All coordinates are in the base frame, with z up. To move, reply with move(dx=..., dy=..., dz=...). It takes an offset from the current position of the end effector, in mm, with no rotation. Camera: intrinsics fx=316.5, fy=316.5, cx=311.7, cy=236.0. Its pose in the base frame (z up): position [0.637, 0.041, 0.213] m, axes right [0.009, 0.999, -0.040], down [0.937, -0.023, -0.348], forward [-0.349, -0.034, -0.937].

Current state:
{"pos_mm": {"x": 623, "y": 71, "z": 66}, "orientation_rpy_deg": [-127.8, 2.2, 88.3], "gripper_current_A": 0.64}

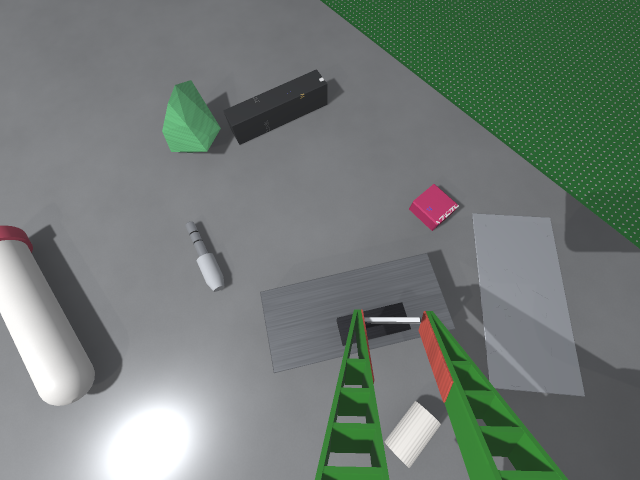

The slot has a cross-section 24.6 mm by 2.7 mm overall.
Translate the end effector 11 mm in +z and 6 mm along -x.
move(dx=-6, dy=0, dz=11)
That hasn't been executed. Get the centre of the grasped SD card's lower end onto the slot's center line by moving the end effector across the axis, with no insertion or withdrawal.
move(dx=0, dy=-11, dz=0)
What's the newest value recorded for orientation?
[-127.8, 2.2, 88.3]
